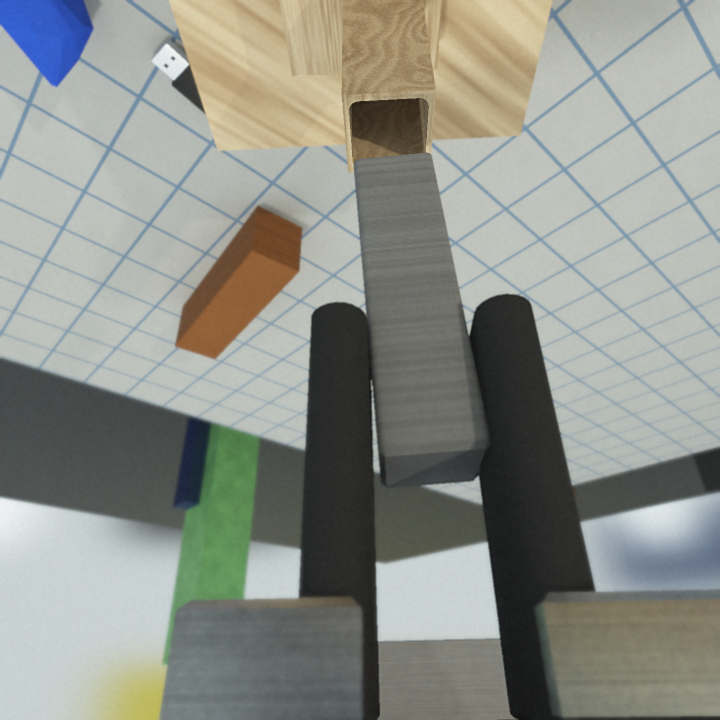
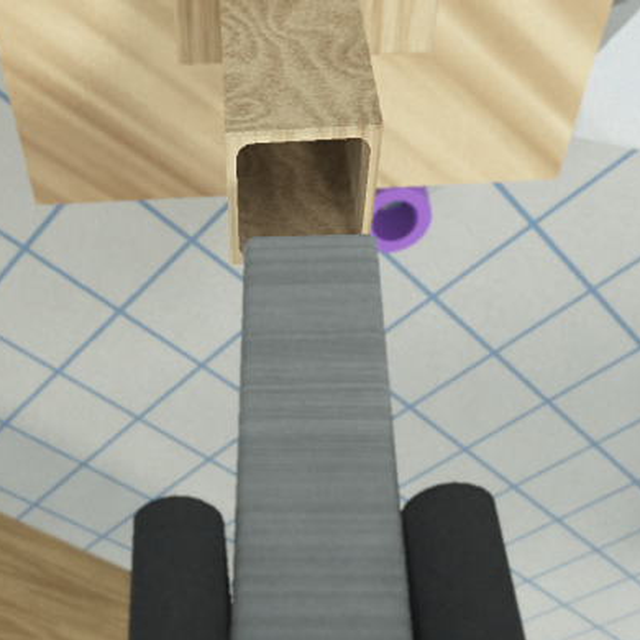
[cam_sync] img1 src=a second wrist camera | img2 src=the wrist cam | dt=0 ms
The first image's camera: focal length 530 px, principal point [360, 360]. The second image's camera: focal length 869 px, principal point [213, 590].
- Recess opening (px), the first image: [388, 135]
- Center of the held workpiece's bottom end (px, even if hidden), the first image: [392, 184]
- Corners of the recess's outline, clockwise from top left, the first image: [348, 101], [429, 97], [424, 165], [353, 168]
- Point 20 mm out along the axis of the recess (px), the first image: [393, 202]
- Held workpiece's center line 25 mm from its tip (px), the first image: [406, 284]
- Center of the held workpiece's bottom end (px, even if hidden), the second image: [308, 285]
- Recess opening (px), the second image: [301, 201]
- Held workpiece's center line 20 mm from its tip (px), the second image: [311, 415]
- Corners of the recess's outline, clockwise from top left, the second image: [235, 144], [372, 136], [359, 253], [238, 259]
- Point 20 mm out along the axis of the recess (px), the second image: [312, 312]
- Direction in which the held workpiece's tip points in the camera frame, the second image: [0.04, -0.85, 0.52]
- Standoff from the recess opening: 1.53 cm
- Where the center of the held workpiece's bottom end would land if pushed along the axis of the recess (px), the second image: [300, 203]
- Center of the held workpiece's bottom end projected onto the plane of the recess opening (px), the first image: [389, 134]
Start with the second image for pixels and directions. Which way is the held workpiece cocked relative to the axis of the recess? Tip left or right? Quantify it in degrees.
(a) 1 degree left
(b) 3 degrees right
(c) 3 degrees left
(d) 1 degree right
b
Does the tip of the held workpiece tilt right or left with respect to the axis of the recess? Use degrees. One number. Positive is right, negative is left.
3
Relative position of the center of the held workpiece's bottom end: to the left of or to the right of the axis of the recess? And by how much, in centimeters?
0.02 cm left
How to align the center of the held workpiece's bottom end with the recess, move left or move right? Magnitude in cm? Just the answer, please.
0.02 cm right
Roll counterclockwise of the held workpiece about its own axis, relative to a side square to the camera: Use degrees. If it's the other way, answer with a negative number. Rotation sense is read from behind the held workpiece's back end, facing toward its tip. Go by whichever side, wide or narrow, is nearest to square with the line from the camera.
-3
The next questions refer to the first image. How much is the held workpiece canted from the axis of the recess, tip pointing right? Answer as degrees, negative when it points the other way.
-3
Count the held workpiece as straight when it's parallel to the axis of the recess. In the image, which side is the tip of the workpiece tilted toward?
Left
